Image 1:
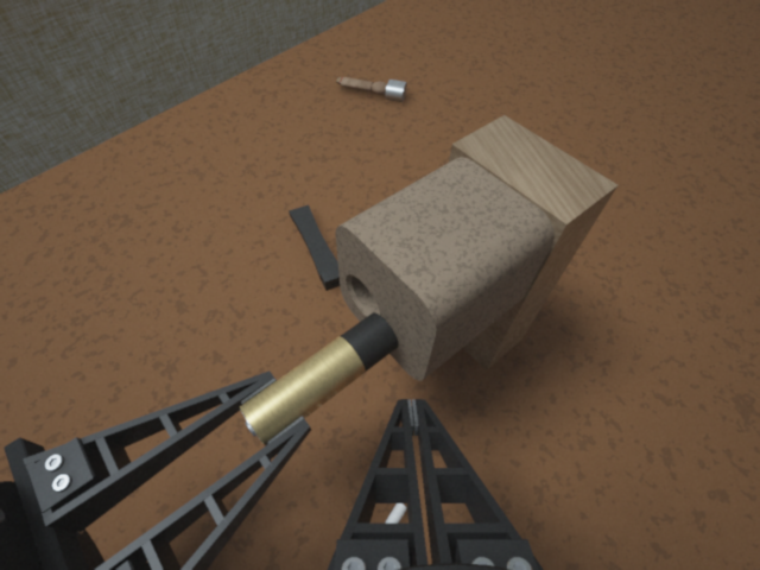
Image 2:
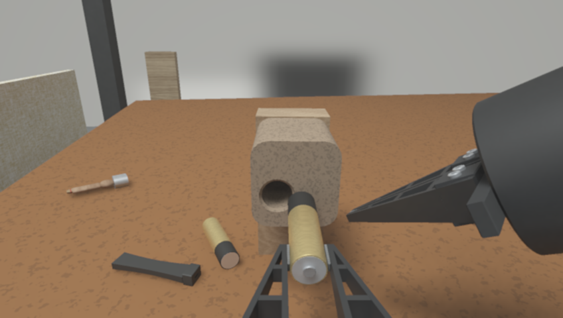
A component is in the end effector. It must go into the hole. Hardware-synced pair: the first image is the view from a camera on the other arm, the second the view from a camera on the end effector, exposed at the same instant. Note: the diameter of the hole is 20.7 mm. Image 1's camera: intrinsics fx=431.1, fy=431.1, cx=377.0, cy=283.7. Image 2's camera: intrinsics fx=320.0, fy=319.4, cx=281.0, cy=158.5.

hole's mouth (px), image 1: (362, 298)
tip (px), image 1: (385, 329)
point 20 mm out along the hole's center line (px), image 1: (325, 323)
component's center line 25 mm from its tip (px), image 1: (338, 364)
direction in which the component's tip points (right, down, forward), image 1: [0.77, -0.53, 0.36]
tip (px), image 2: (301, 203)
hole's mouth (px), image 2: (277, 196)
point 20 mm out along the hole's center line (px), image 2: (276, 211)
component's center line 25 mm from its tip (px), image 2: (303, 224)
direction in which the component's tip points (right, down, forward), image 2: [0.00, -0.37, 0.93]
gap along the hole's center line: 0 mm
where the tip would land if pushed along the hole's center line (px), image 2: (301, 202)
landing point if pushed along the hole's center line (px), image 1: (385, 329)

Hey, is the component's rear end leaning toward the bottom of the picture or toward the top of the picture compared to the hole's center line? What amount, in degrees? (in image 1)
1 degree down

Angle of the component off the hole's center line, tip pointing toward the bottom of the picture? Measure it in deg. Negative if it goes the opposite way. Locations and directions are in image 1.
-1

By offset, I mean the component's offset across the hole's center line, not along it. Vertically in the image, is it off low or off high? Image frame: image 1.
Low

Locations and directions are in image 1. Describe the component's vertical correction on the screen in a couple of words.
Move it up

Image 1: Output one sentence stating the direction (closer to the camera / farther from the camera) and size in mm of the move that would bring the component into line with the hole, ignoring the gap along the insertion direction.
Move it 2 mm farther from the camera.

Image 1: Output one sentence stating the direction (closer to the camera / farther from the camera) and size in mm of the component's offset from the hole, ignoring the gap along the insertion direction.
The component is 2 mm closer to the camera.

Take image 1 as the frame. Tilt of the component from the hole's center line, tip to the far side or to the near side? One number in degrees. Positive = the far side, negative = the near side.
-1

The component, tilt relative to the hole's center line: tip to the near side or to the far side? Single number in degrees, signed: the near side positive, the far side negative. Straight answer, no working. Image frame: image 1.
+1
